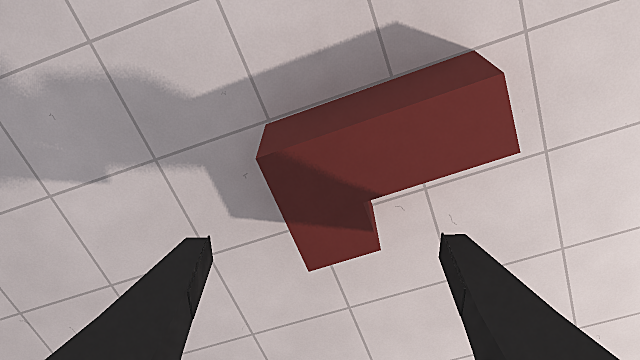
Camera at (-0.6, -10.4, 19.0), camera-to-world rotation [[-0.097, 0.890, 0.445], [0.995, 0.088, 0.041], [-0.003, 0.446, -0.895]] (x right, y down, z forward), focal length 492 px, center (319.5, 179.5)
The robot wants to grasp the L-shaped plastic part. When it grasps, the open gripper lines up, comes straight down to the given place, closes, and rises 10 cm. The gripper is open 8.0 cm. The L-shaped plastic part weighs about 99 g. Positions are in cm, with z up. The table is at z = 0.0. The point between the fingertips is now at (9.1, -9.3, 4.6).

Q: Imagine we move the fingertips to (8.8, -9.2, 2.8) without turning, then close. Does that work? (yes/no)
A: yes
